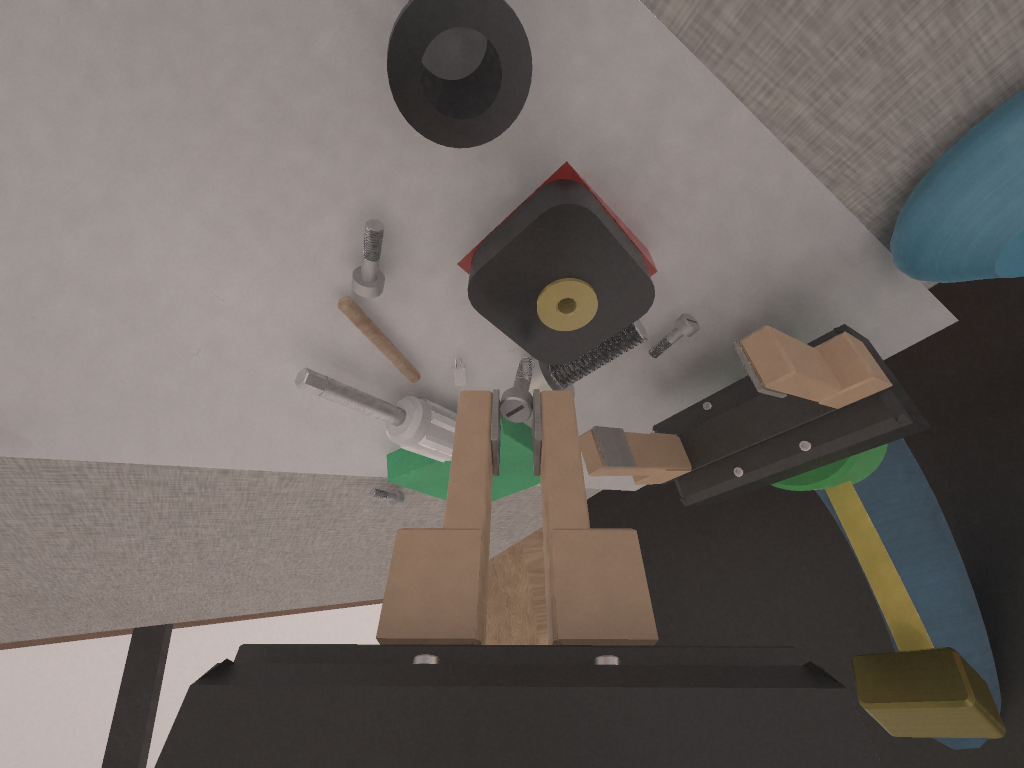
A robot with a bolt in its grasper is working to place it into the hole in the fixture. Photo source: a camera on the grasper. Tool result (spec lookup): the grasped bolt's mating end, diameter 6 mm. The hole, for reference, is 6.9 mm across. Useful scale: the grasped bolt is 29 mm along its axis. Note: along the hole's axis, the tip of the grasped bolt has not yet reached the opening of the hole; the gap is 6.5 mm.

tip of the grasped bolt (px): [527, 362]
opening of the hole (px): [567, 307]
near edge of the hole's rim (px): [567, 299]
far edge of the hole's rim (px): [567, 314]
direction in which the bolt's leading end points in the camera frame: [0.17, -0.61, 0.77]
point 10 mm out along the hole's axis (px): [569, 324]
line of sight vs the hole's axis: 36 deg
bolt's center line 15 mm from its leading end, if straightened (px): [528, 390]
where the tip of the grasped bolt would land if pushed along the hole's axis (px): [526, 351]
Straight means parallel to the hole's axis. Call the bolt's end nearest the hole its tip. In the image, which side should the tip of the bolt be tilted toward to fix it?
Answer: Left
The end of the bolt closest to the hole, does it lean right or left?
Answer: It leans right.
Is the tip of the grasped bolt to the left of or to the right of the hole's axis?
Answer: left
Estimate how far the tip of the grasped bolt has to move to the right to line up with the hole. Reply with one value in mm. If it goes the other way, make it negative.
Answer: 16.5
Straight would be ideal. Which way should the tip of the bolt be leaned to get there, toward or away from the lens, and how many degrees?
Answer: Toward the lens, 8°
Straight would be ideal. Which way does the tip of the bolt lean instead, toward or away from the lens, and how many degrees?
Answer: Away from the lens, 8°
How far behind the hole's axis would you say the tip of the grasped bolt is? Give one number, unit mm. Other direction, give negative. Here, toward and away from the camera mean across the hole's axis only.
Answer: 19.7
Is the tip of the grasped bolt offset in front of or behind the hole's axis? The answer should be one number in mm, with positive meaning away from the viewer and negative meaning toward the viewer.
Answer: 19.7
